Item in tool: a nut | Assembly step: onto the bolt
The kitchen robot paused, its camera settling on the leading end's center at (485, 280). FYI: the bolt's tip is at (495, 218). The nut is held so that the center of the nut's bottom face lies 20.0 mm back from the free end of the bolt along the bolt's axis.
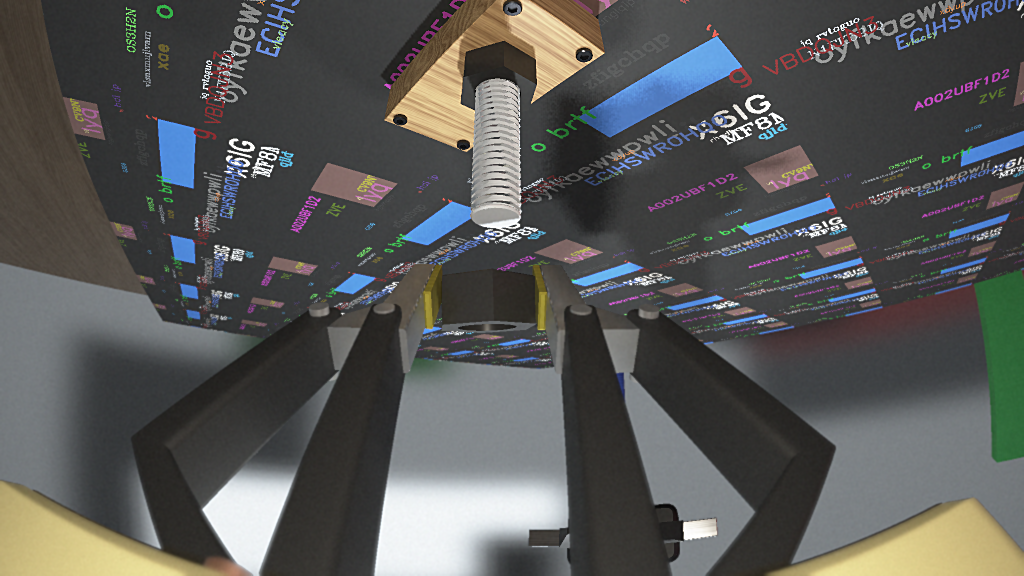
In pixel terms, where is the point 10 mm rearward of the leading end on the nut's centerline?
(486, 315)
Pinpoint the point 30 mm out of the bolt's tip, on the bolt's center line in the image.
(494, 314)
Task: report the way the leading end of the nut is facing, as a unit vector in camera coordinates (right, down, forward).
[-0.04, -0.98, 0.20]
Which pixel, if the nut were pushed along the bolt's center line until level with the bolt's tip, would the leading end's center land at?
(487, 218)
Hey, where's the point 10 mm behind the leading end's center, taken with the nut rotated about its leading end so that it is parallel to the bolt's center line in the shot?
(485, 314)
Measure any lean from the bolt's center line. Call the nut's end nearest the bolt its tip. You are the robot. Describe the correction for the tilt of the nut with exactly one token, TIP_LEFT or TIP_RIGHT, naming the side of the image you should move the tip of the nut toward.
TIP_RIGHT
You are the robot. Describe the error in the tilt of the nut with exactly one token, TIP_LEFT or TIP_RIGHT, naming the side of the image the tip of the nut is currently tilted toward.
TIP_LEFT
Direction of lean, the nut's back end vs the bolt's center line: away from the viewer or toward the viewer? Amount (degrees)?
away, 5°
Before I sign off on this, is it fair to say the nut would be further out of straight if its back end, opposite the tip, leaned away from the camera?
Yes
